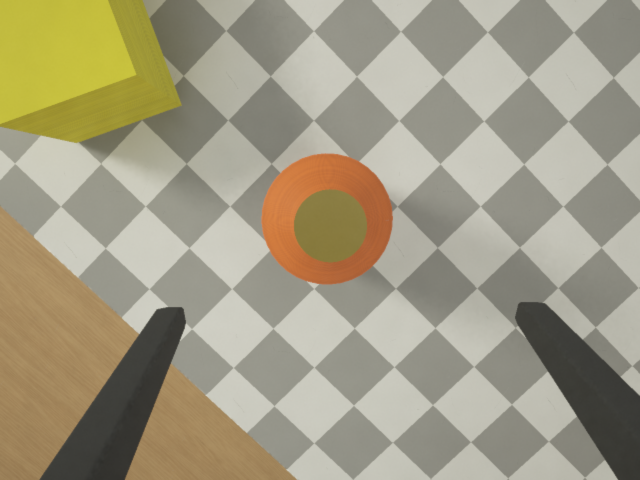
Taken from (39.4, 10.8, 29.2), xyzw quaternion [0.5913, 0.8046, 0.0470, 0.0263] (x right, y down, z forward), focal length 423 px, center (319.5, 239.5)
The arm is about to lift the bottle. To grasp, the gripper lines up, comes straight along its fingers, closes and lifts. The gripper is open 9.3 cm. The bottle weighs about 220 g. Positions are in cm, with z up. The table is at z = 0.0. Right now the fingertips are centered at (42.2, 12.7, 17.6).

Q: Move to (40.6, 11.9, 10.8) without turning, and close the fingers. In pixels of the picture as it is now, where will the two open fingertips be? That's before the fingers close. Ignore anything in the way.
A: (223, 229) and (436, 227)

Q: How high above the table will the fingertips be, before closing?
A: 10.8 cm

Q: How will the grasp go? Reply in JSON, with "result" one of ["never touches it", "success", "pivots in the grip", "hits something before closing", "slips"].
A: {"result": "success"}
